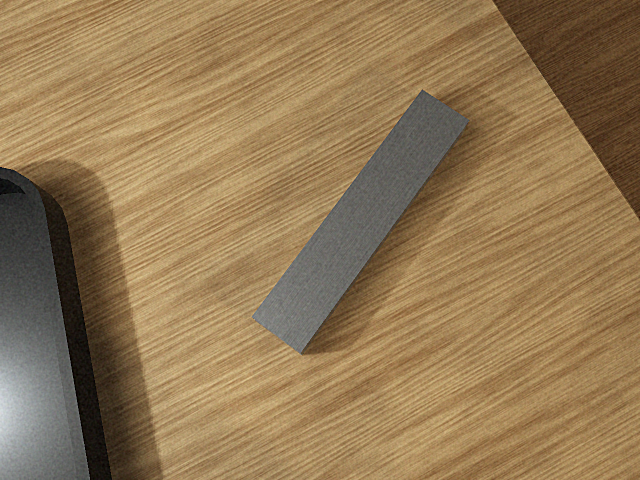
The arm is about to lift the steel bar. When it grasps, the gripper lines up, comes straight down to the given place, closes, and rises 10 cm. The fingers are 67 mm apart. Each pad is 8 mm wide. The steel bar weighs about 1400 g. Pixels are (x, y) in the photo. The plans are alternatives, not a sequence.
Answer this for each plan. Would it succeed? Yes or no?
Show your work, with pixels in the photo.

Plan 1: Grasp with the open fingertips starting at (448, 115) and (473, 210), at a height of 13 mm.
Way in: a finger hits the steel bar at (443, 108).
Answer: No

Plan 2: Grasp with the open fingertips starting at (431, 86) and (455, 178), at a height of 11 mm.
Way in: clear.
The fingers overlap it by 15 mm from their tips.
They meet a corner or a slope.
That's too steep for friction to hold.
Answer: No

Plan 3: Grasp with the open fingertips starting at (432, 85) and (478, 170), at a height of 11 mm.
Way in: clear.
The fingers overlap it by 15 mm from their tips.
They meet a corner or a slope.
That's too steep for friction to hold.
Answer: No

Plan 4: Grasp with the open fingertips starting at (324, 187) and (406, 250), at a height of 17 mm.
Way in: clear.
The fingers overlap it by 9 mm from their tips.
Width at the pads: 37 mm
Once gripped, the pads press on it head-on.
Weight: about 1400 g
Center of mass: (362, 220), 1 mm horizontally from the middle of where it's gripped
The pads can hold that.
Answer: Yes

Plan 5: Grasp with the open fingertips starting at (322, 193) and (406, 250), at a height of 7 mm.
Way in: clear.
The fingers overlap it by 19 mm from their tips.
Width at the pads: 36 mm
Once gripped, the pads press on it head-on.
Weight: about 1400 g
Center of mass: (362, 220), 1 mm horizontally from the middle of where it's gripped
The pads can hold that.
Answer: Yes
